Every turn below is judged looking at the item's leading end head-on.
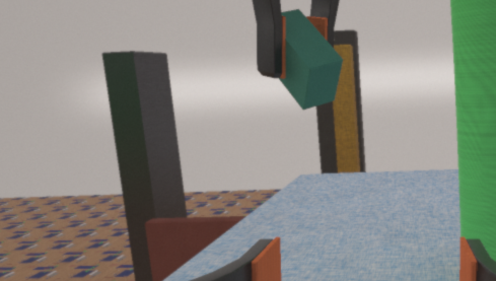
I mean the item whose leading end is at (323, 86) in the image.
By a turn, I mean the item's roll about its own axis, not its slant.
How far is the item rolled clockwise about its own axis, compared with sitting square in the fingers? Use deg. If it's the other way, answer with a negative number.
-15

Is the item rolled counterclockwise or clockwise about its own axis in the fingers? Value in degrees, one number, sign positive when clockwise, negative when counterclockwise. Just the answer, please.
-15
